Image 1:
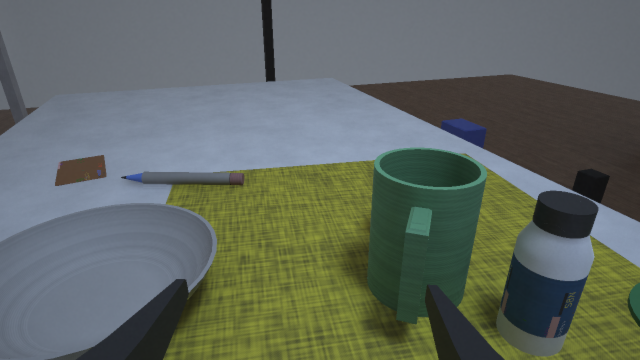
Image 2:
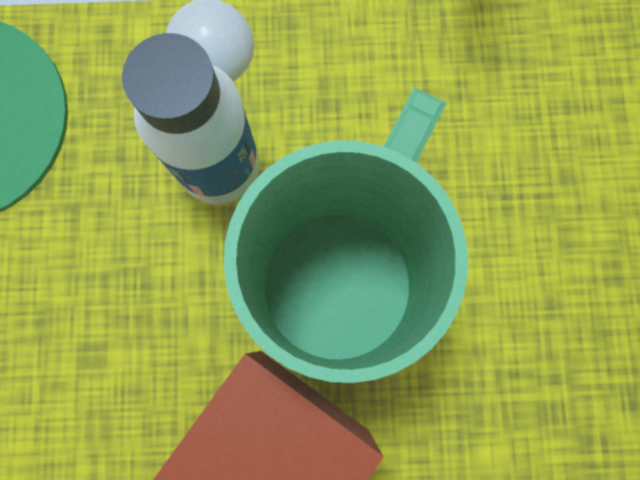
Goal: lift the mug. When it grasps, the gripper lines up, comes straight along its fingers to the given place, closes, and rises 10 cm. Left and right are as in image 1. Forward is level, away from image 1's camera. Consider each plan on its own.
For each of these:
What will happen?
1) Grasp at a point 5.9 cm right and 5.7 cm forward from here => The fingers miss it, and close on air.
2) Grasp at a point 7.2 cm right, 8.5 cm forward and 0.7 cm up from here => The fingers miss it, and close on air.
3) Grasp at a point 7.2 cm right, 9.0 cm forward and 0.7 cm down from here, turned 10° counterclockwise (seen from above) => A finger hits the bottle on the way in.
